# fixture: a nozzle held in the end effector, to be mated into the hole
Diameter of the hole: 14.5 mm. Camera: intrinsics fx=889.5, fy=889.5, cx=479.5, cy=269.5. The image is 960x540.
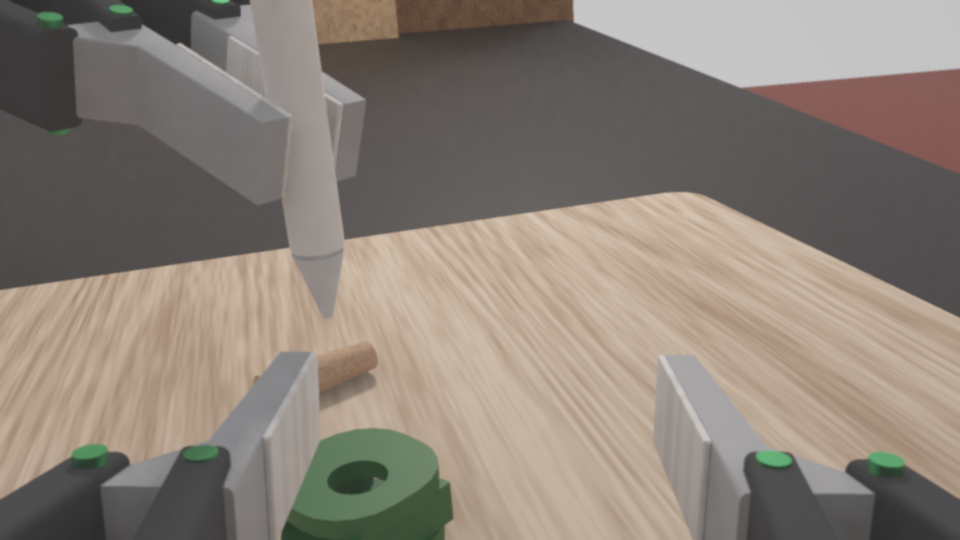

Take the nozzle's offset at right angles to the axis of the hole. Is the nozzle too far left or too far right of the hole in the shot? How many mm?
Left, 1.6 mm
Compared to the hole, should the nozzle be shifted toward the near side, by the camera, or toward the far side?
Toward the far side, 2.0 mm.
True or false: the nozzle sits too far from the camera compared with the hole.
False
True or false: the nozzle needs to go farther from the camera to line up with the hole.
True
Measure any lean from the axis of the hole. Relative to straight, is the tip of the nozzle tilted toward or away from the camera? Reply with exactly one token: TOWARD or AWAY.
AWAY
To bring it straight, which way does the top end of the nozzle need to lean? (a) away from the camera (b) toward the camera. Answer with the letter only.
a
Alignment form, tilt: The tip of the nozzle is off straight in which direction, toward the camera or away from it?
The tip is off straight by 3° away from the camera.
